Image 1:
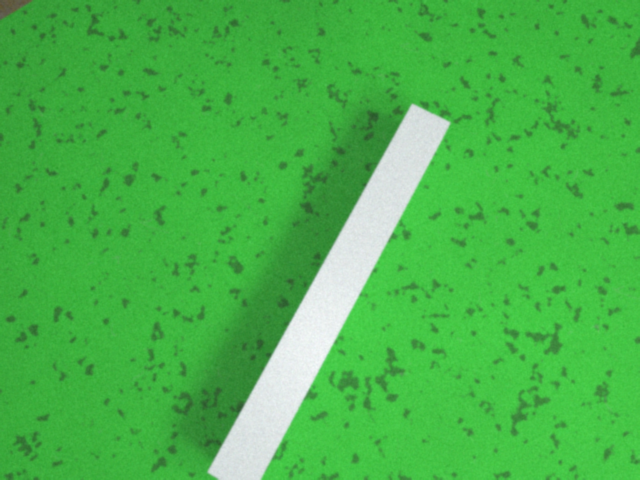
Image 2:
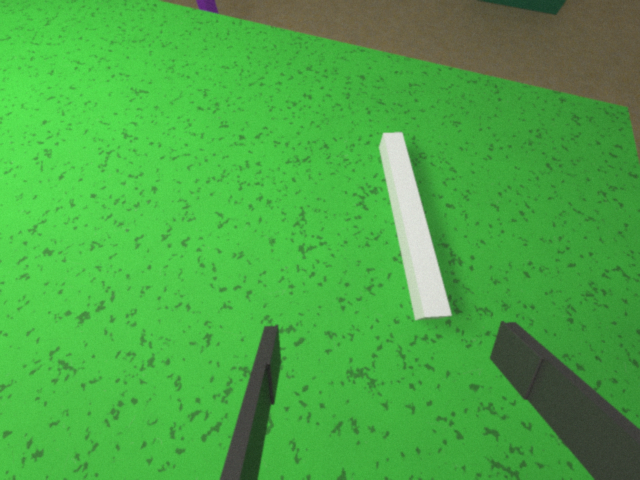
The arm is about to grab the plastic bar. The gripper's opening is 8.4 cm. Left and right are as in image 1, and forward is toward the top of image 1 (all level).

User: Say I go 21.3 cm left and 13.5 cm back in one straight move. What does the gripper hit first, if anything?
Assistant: Nothing
